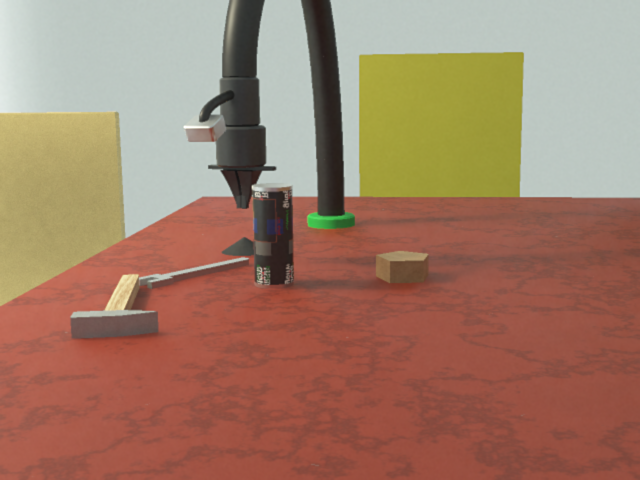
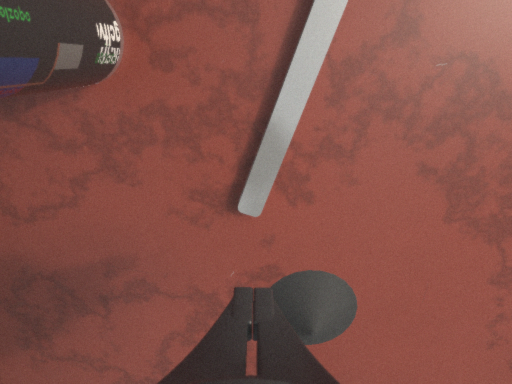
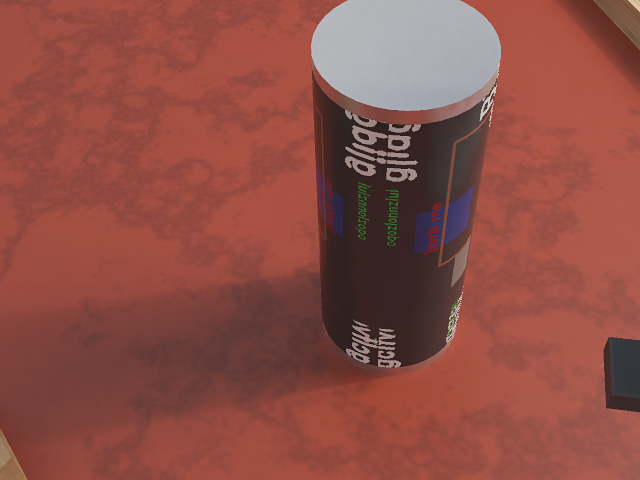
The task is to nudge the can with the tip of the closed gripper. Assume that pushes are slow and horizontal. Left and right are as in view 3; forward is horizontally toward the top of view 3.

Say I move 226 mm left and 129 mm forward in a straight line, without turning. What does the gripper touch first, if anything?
Nothing
